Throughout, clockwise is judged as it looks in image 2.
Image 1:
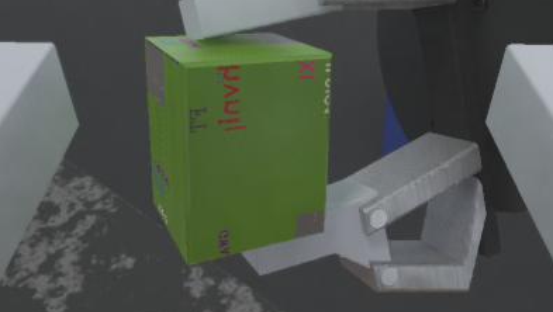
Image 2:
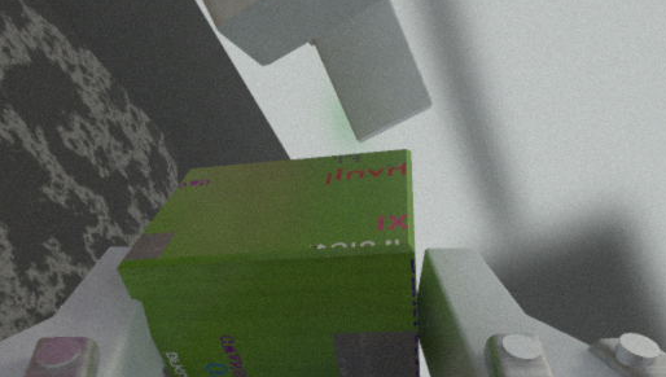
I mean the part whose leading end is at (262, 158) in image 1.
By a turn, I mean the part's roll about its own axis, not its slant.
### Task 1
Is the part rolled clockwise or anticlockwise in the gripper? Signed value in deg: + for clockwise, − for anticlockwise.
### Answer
10
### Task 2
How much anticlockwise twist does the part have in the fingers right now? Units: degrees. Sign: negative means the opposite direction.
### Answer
-10
